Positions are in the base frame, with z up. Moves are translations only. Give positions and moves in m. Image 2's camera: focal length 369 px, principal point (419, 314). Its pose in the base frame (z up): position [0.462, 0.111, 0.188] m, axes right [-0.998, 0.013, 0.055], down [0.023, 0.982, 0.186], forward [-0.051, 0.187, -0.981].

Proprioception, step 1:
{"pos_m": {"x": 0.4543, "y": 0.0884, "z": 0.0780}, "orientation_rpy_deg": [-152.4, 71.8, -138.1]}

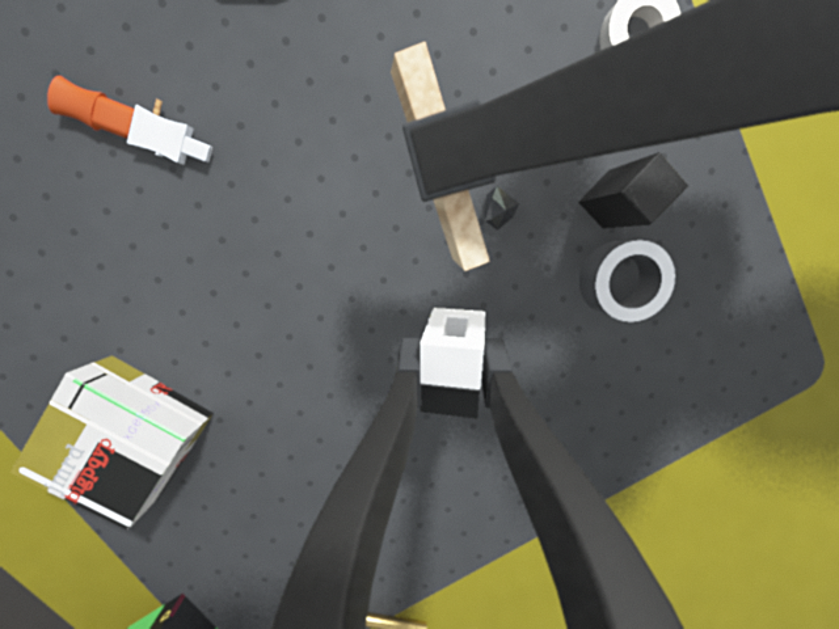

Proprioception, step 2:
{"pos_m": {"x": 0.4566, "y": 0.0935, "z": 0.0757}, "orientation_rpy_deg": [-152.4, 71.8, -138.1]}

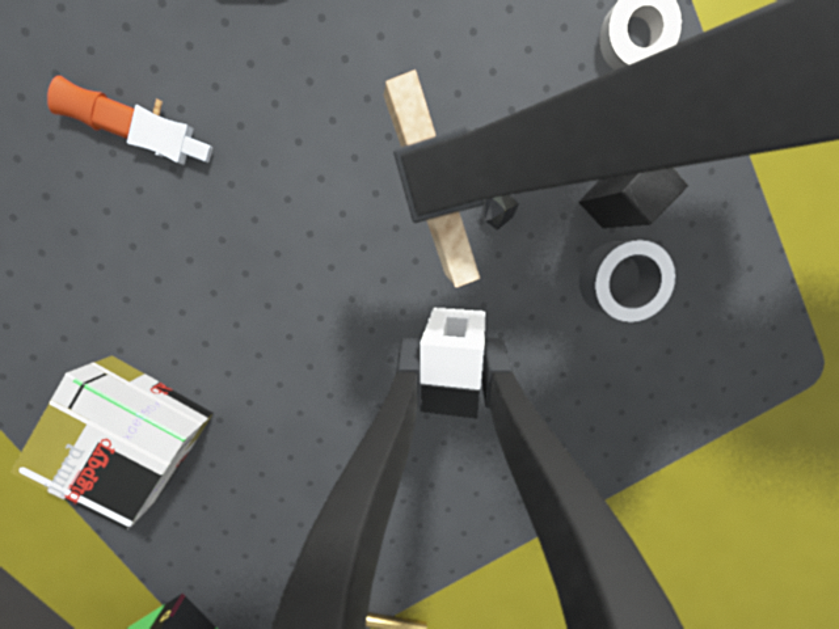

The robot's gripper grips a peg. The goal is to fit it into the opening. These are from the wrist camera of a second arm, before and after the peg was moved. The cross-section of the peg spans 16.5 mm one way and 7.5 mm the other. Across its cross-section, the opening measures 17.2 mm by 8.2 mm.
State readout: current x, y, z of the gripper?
{"x": 0.4566, "y": 0.0935, "z": 0.0757}

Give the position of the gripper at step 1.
{"x": 0.4543, "y": 0.0884, "z": 0.0780}

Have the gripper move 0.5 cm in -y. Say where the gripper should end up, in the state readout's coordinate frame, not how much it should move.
{"x": 0.4566, "y": 0.0885, "z": 0.0757}
